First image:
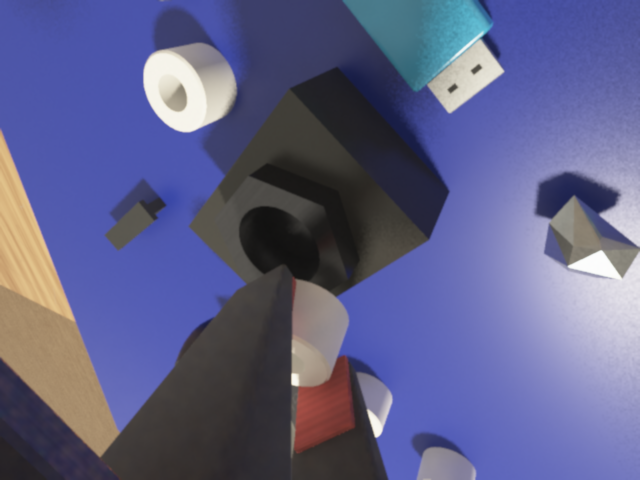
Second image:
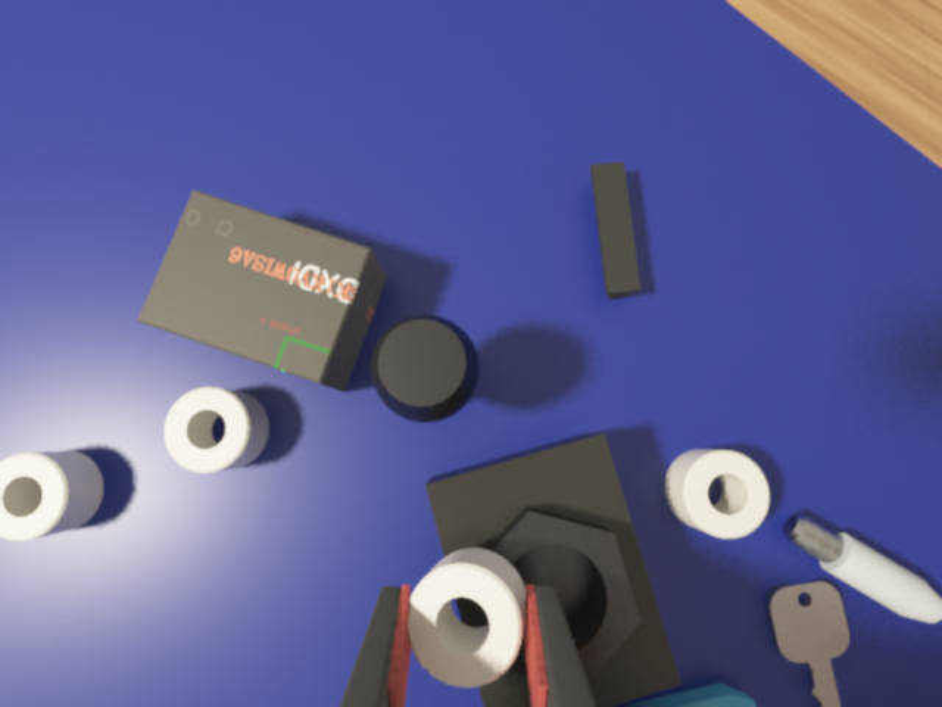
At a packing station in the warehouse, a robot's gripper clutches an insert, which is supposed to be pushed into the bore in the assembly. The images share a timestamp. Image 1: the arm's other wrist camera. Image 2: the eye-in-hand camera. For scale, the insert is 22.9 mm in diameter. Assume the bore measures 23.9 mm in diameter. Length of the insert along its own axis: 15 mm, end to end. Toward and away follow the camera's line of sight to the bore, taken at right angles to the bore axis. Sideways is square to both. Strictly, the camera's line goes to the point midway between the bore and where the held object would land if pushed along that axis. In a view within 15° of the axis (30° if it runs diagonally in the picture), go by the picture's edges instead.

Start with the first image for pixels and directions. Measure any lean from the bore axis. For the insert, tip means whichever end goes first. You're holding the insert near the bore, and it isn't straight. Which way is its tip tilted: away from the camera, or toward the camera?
toward

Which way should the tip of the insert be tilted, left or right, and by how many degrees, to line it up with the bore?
Right, 9.0 degrees

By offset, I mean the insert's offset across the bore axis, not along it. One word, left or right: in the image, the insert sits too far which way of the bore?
right

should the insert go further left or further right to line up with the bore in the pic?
further left

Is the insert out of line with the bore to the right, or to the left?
right

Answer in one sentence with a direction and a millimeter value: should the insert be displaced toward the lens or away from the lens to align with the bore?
It should be displaced 7.8 mm toward the lens.

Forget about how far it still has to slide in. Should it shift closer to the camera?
Yes

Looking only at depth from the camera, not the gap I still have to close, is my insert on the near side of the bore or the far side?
It's on the far side.
